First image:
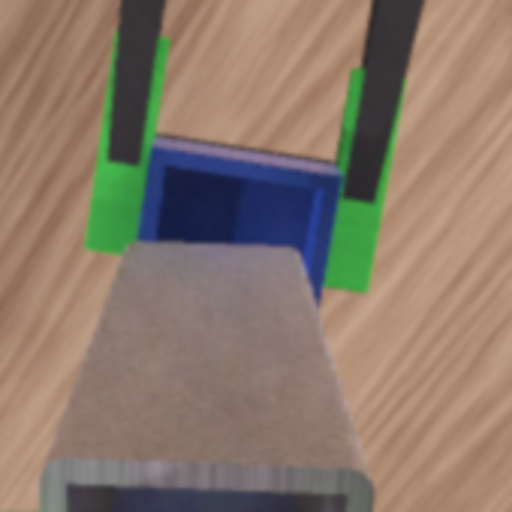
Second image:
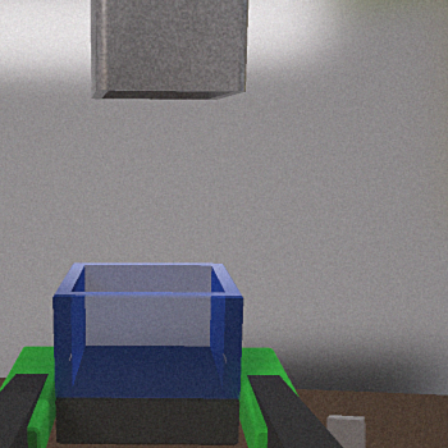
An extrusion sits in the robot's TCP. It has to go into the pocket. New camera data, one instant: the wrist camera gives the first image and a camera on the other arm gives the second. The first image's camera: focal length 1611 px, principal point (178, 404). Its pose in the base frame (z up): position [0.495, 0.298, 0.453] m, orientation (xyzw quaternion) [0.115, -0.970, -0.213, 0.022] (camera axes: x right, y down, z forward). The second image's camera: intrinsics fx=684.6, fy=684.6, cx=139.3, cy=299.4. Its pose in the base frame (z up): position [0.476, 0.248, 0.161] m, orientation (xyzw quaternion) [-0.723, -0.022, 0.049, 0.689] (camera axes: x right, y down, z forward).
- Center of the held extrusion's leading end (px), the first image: (209, 331)
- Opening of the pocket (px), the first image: (231, 256)
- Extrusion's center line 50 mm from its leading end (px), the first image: (207, 403)
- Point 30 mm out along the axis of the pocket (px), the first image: (233, 283)
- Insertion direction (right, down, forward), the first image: [0.02, -0.24, 0.97]
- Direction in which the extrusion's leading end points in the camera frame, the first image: [0.02, -0.24, 0.97]
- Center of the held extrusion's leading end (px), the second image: (162, 95)
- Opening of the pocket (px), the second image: (148, 277)
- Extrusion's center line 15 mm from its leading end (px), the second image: (163, 21)
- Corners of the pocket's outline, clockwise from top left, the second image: (84, 264), (211, 265), (225, 292), (70, 291)
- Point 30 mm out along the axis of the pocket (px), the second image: (148, 136)
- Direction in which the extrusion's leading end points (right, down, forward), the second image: [0.00, 0.97, 0.22]
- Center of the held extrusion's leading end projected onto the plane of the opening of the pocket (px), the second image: (161, 271)
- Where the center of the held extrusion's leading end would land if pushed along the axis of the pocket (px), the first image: (210, 291)
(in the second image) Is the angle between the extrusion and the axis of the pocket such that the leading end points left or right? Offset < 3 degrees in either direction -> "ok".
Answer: ok
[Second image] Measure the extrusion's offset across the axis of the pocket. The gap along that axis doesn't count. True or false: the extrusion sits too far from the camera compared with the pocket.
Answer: True
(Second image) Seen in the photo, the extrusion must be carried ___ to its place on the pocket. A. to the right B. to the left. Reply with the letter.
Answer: B
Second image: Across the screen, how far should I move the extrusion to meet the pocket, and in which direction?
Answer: 2.9 mm to the left
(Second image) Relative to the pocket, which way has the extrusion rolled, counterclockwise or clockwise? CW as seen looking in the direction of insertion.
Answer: Counterclockwise
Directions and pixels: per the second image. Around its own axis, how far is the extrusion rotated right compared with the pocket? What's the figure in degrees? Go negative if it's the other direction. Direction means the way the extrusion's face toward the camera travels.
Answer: 7
